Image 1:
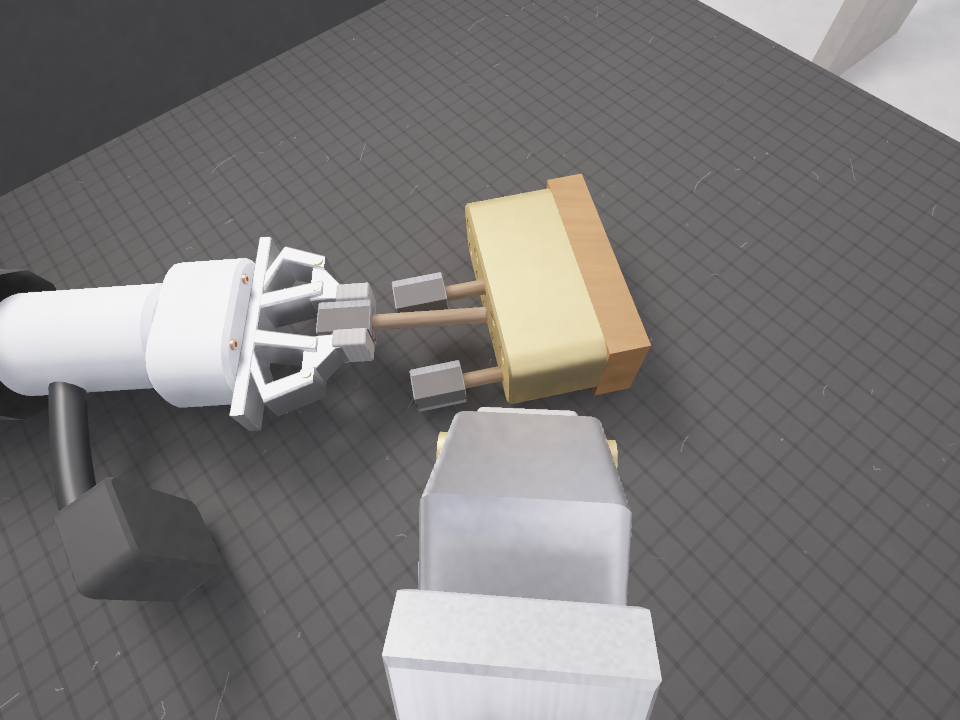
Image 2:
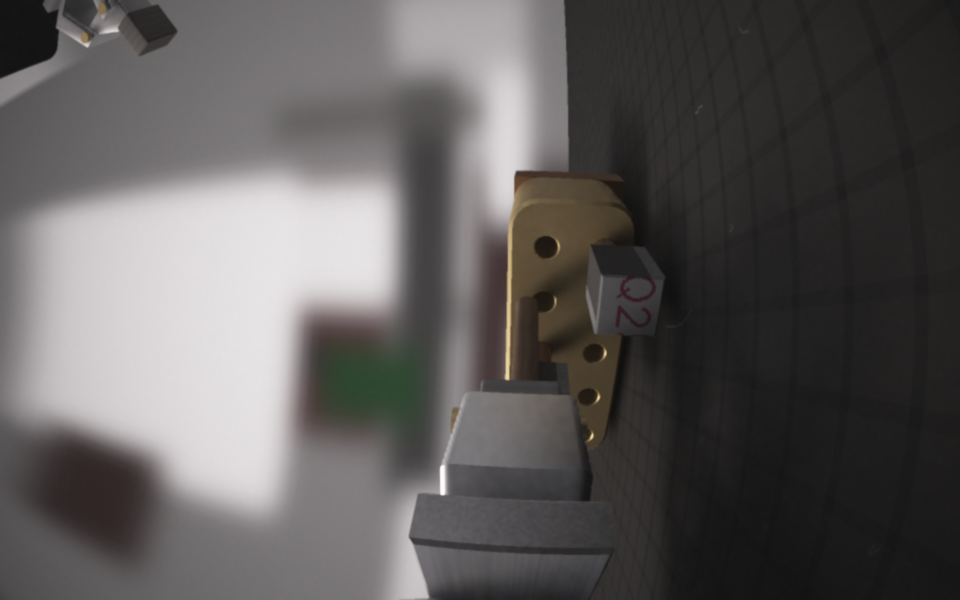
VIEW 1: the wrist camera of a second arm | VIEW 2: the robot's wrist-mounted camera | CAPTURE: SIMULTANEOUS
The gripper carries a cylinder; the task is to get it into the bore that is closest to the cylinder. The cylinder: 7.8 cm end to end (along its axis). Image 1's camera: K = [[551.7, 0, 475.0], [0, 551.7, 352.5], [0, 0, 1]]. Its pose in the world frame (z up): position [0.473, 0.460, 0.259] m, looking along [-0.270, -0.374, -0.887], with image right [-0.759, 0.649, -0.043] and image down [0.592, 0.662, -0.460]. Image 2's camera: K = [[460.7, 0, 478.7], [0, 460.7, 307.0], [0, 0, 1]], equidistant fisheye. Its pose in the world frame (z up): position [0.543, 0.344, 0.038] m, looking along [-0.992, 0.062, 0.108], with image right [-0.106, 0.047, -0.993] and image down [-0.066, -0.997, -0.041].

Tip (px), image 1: (487, 314)
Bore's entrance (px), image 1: (492, 319)
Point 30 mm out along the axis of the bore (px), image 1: (430, 332)
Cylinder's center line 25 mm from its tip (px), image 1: (434, 318)
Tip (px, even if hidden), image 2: (527, 304)
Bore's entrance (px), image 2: (543, 302)
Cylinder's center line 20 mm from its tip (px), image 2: (526, 341)
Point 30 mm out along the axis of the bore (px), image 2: (544, 346)
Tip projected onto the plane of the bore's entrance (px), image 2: (527, 301)
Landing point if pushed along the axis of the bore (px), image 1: (492, 313)
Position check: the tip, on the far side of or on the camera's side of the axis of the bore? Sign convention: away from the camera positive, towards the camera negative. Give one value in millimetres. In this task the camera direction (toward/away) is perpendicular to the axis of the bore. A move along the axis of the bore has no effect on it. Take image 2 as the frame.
-0.3
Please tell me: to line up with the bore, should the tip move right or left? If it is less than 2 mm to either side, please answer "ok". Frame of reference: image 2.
Right
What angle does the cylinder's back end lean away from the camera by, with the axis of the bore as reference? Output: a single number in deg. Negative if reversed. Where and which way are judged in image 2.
9
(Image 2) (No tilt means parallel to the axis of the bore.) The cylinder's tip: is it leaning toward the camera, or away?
toward
